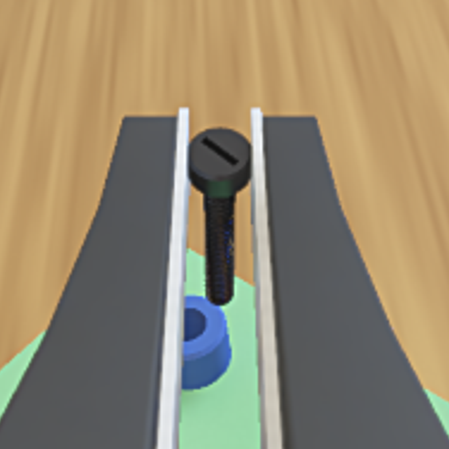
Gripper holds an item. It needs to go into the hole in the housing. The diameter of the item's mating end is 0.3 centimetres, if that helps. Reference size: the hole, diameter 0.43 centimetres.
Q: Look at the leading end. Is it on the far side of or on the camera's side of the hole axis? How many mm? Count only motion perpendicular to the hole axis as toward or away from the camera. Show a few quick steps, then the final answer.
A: Leading end at [219, 293], hole at [186, 324]
Gap along the axis ≈ 5.3 mm
Pushed straight in, it lands at [225, 328]
Its miss has a component of 12.0 px towards the camera
Scale that way ≈ 7.85 px/mm
Offset = 12.0 / 7.85 = 1.5 mm
=> 1.5 mm to the camera's side
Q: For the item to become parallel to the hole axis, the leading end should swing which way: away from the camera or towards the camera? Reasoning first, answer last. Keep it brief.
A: If it were straight, the item would be seen about 41° from end-on
It's seen about 30° from end-on
Its top leans 41 - 30 = 11° towards the camera, so its leading end points away from the camera
=> towards
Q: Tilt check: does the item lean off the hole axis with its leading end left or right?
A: left
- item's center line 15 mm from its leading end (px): [219, 207]
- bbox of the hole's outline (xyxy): [166, 307, 207, 341]
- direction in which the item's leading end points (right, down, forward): [0.00, 0.72, 0.69]
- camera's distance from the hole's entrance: 11.7 cm
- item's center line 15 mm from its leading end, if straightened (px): [201, 184]
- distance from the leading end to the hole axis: 4.2 mm
